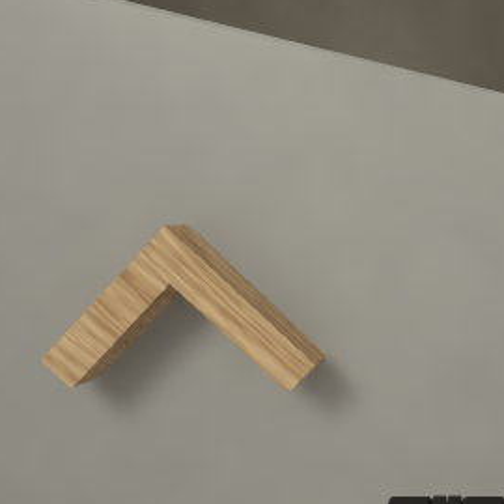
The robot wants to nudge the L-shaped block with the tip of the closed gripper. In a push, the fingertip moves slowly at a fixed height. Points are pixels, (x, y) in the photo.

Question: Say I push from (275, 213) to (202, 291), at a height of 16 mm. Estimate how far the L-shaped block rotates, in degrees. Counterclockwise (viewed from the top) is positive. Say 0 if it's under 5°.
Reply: 0
